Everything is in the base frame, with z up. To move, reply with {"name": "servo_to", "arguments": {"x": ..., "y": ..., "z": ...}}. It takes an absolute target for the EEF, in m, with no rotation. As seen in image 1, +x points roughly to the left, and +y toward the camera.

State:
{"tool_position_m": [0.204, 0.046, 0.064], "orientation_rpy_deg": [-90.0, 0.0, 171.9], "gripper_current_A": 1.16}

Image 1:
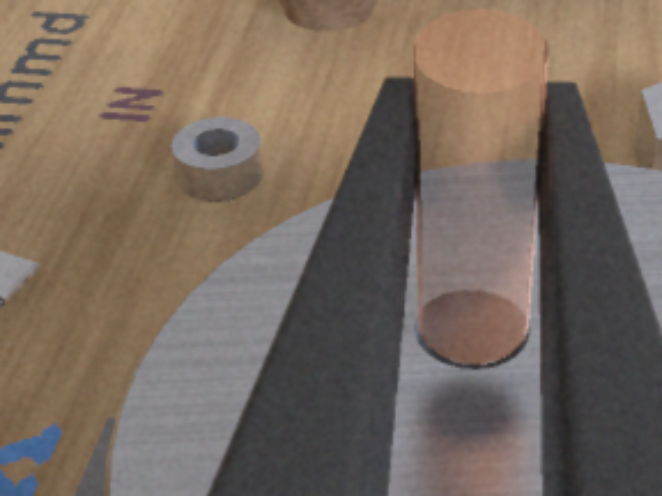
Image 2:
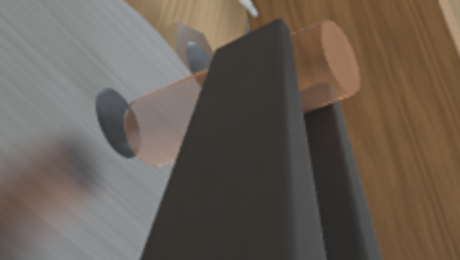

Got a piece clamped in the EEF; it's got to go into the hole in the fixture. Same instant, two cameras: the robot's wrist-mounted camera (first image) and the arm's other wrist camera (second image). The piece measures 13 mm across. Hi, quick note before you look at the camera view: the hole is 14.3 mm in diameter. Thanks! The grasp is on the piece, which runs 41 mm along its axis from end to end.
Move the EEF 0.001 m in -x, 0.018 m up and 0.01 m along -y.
{"name": "servo_to", "arguments": {"x": 0.203, "y": 0.036, "z": 0.082}}
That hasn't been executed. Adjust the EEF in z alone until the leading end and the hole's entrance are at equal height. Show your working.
Now at [0.204, 0.046, 0.064]
Move by [0.000, 0.000, -0.007]
x: 0.204 + 0.000 = 0.204
y: 0.046 + 0.000 = 0.046
z: 0.064 - 0.007 = 0.057
Answer: {"name": "servo_to", "arguments": {"x": 0.204, "y": 0.046, "z": 0.057}}
